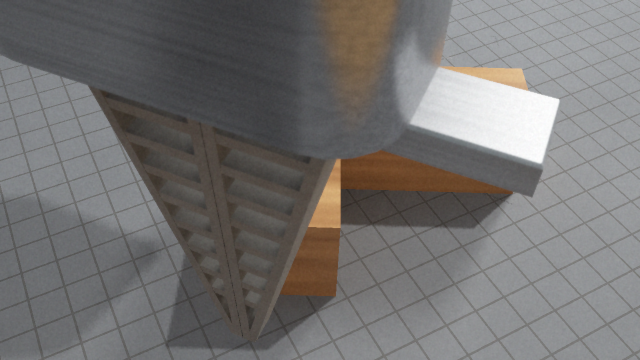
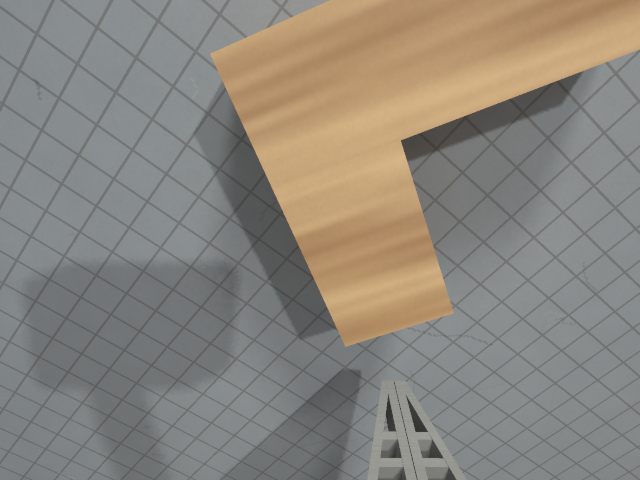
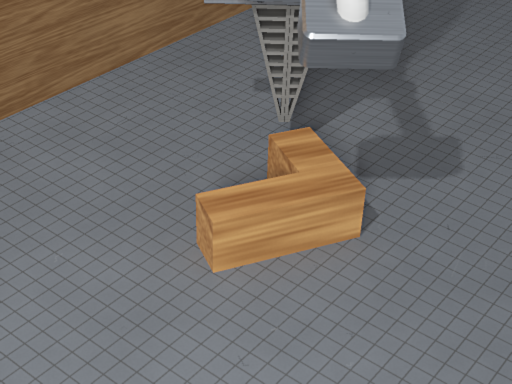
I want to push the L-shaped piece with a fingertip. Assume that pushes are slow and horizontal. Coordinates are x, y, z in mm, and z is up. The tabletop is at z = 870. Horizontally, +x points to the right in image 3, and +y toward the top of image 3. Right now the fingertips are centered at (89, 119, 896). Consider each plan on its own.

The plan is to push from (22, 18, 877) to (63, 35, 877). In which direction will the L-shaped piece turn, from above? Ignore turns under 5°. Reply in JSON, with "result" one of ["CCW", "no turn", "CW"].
{"result": "no turn"}

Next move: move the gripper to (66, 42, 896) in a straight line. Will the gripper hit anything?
Yes

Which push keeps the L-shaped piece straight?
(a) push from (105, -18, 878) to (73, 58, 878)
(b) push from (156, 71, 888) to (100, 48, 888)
(b)
